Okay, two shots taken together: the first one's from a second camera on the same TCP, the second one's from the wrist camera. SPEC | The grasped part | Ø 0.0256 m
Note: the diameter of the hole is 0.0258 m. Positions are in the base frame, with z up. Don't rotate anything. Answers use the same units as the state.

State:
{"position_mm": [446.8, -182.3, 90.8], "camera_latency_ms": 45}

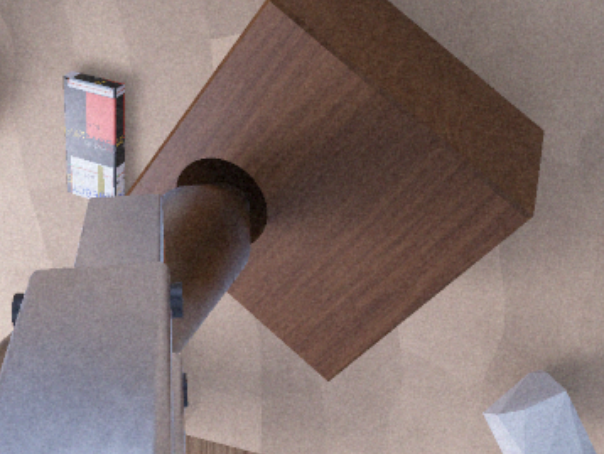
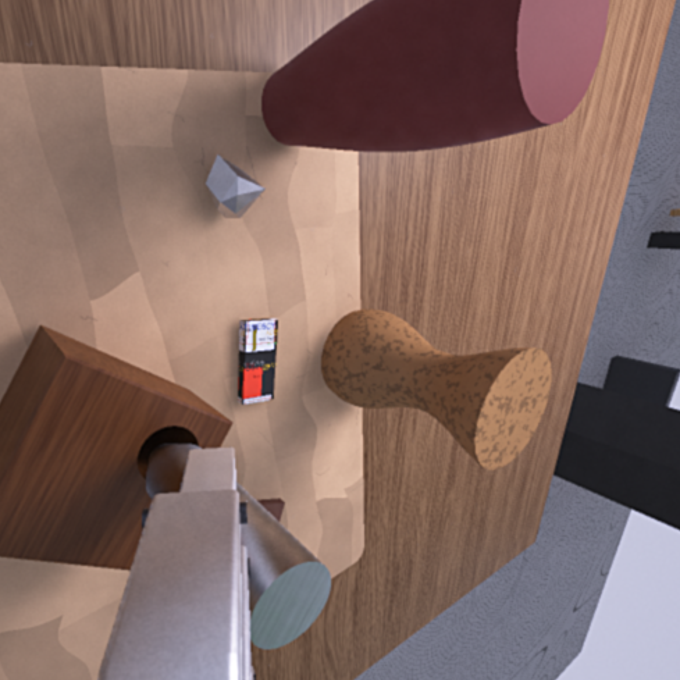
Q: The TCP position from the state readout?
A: [446.8, -182.3, 90.8]

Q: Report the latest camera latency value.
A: 45 ms

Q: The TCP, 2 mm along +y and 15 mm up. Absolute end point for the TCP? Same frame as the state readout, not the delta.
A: [446.8, -180.3, 105.8]
